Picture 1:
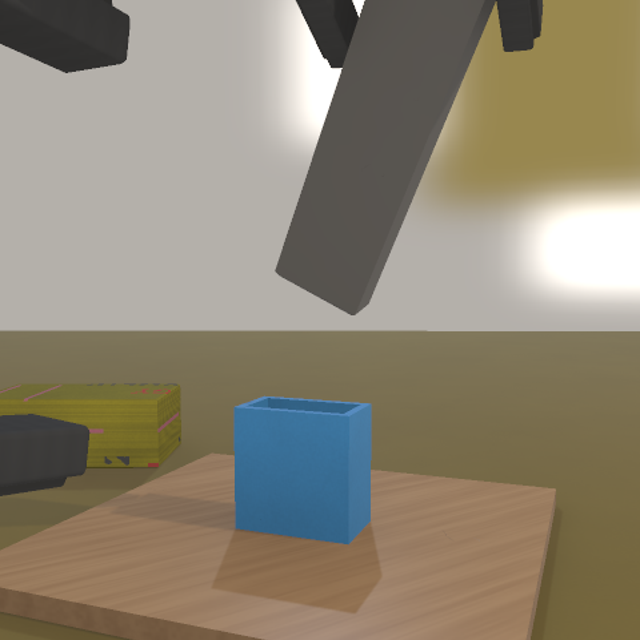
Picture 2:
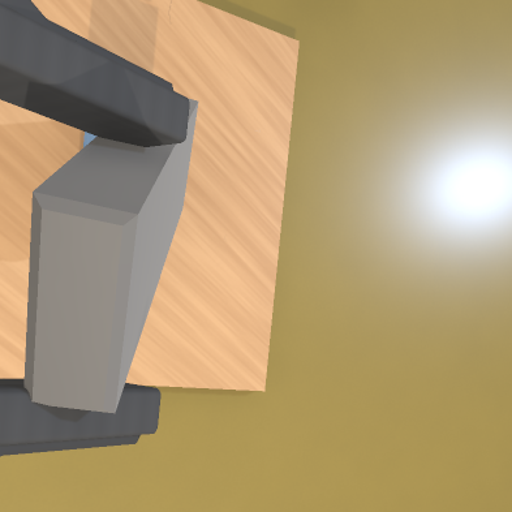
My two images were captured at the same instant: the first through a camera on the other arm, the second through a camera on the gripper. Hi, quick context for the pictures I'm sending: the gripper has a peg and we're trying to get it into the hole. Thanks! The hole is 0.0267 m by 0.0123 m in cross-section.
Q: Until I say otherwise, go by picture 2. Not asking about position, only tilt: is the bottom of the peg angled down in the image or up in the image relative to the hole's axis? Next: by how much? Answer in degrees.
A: Up, 25°

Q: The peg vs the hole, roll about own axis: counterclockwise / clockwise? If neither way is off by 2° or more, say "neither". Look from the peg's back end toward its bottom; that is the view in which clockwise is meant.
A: neither

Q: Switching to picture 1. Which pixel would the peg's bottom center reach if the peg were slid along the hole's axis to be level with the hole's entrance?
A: [320, 405]

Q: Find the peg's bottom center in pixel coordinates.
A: [320, 291]

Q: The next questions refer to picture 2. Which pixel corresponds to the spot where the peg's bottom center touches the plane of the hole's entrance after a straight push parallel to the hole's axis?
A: [140, 174]

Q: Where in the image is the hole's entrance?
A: [134, 156]

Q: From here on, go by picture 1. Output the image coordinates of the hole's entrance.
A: [303, 405]

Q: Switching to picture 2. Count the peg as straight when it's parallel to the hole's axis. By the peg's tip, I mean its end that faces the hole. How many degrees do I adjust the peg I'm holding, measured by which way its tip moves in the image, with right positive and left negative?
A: -19°

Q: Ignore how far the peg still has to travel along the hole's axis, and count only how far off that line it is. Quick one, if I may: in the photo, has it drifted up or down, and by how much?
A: Down, 4.1 mm

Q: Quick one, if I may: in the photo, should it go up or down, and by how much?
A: Up, 4.1 mm

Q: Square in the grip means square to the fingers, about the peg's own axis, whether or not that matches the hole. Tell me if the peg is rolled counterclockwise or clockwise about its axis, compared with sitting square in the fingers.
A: Clockwise

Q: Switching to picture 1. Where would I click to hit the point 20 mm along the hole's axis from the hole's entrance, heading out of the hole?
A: [303, 328]

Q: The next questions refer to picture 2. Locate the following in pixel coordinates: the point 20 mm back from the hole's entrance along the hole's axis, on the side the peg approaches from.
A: [151, 139]

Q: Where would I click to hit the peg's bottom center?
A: [169, 149]

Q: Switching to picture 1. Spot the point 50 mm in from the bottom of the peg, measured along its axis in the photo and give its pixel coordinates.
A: [393, 99]

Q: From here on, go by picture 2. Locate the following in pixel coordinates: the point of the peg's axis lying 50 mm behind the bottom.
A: [132, 216]

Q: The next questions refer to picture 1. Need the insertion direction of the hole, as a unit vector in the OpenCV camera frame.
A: [-0.01, 1.00, 0.10]

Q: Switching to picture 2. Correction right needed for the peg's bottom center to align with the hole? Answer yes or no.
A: No
